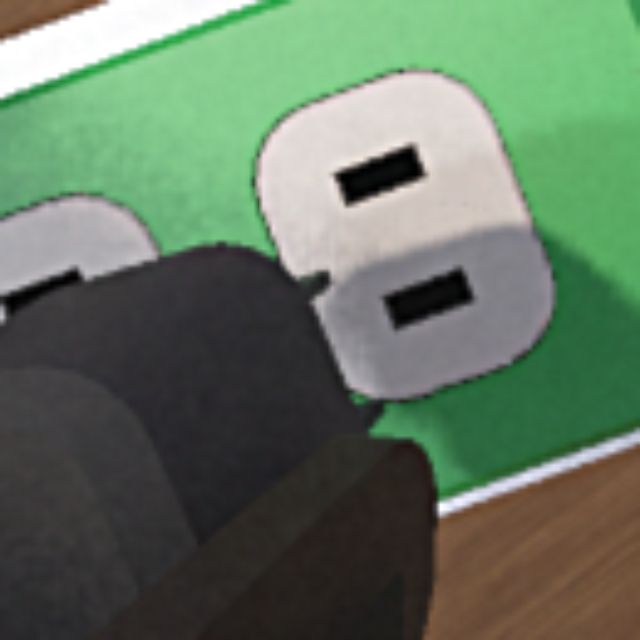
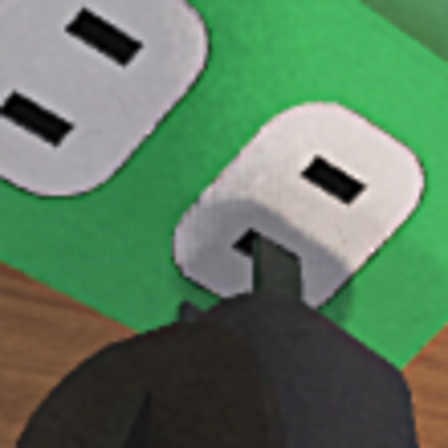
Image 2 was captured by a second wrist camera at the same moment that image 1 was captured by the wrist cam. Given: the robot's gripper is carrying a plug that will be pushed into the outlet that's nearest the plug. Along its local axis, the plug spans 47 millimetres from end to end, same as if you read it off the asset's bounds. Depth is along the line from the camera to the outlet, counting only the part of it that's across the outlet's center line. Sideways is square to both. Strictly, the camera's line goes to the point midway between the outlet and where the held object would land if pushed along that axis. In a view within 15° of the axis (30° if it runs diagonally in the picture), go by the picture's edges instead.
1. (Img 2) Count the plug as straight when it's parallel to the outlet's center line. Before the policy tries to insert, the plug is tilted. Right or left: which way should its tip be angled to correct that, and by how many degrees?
Left, 9.1 degrees

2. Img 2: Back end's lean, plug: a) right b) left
b

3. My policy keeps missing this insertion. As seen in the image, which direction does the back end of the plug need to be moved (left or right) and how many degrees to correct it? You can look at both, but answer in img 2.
Right, 9.1 degrees

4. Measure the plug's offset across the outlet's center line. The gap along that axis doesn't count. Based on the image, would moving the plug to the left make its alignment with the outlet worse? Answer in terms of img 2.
Yes

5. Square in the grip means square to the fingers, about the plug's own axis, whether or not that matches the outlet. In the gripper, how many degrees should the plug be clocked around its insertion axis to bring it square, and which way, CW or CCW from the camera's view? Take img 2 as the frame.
23.6° CW

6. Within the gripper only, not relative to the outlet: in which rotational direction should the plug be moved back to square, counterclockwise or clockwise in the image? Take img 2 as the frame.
Clockwise
